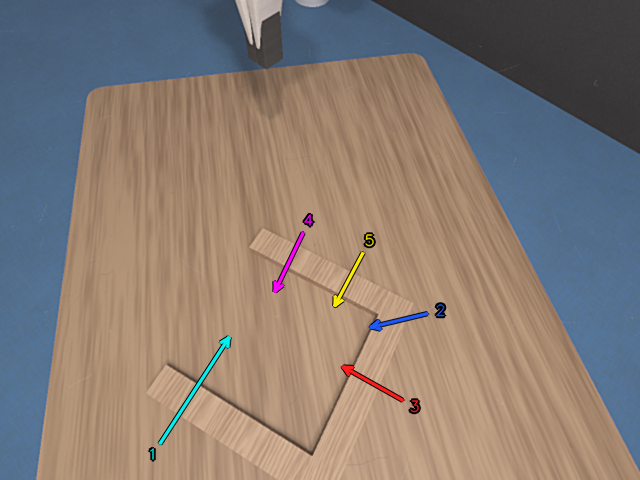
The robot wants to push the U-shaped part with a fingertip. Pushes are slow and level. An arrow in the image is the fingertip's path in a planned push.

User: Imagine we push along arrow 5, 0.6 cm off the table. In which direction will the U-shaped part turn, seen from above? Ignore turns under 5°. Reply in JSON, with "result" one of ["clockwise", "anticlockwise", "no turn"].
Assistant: {"result": "no turn"}
